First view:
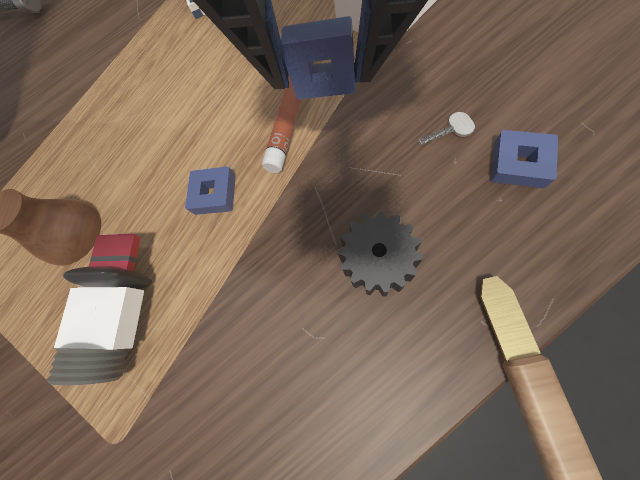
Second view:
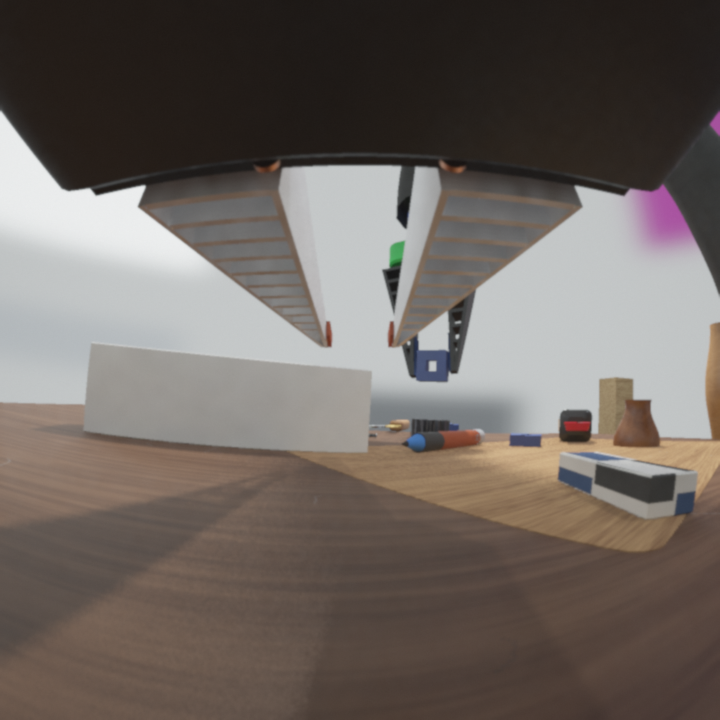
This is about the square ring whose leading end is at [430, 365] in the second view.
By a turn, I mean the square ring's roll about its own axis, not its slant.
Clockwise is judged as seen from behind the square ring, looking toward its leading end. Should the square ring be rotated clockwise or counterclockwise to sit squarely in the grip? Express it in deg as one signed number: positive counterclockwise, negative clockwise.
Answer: -6.6

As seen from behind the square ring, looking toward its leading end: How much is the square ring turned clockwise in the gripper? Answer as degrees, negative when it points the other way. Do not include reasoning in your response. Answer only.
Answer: -6.6

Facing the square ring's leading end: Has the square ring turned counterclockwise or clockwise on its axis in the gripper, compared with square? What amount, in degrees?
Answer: 6.6° clockwise
